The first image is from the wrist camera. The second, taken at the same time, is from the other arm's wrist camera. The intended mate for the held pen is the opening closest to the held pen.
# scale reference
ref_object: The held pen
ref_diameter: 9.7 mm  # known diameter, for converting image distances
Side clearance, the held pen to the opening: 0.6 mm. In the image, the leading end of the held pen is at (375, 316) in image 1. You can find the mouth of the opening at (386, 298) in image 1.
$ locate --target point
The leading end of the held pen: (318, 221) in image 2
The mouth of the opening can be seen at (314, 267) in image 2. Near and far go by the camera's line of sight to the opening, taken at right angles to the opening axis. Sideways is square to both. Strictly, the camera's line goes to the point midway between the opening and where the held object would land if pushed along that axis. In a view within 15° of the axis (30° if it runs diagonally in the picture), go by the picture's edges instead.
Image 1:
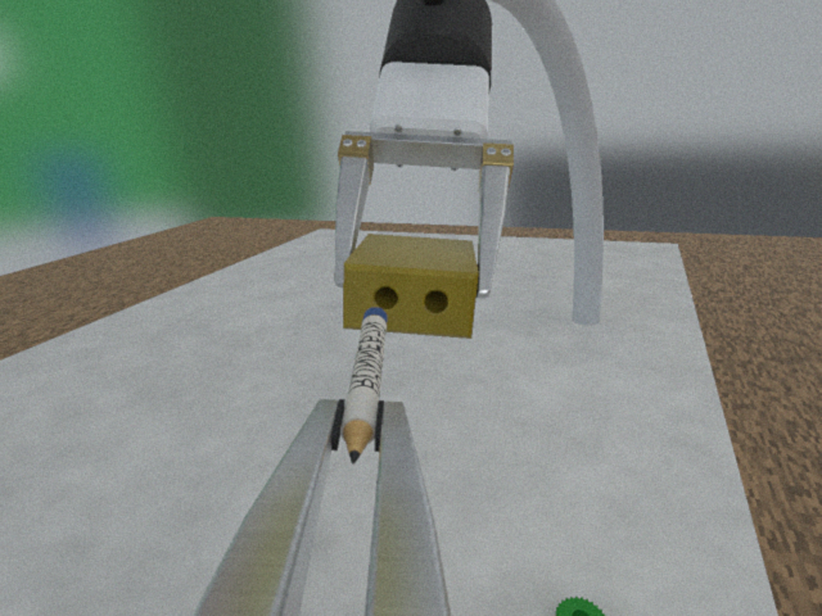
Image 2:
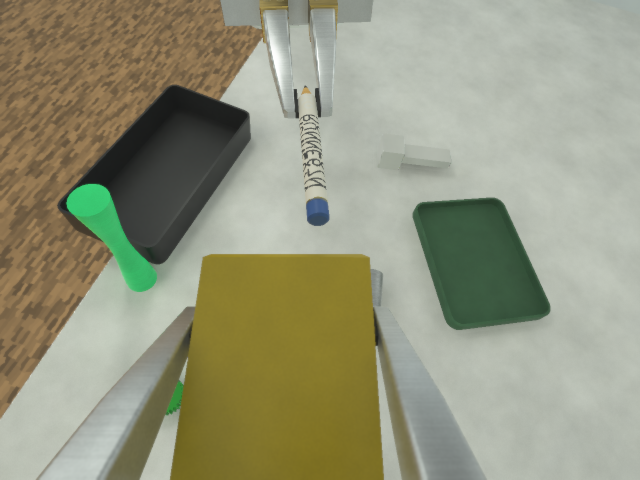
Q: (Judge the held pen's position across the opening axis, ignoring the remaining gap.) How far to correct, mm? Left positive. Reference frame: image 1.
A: -1.2 mm

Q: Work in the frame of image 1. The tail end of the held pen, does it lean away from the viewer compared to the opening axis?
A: yes

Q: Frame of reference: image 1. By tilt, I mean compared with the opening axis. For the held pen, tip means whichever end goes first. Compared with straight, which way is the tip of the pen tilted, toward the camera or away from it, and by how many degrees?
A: Toward the camera, 3°
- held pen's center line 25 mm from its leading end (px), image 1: (371, 344)
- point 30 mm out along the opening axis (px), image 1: (376, 321)
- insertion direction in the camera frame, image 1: [0.08, -0.32, 0.94]
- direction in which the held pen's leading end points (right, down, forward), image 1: [0.00, -0.40, 0.92]
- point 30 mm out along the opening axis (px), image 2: (315, 203)
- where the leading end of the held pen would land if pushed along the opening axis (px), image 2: (318, 268)
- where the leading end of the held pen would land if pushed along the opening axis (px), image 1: (382, 300)
